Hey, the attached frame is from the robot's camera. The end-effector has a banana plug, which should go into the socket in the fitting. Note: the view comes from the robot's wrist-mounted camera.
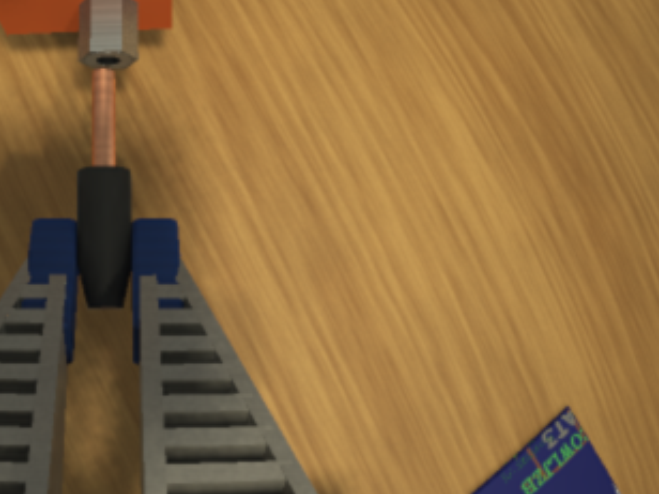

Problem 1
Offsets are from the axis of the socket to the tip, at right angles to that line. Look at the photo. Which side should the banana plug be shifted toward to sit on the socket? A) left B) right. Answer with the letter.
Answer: B
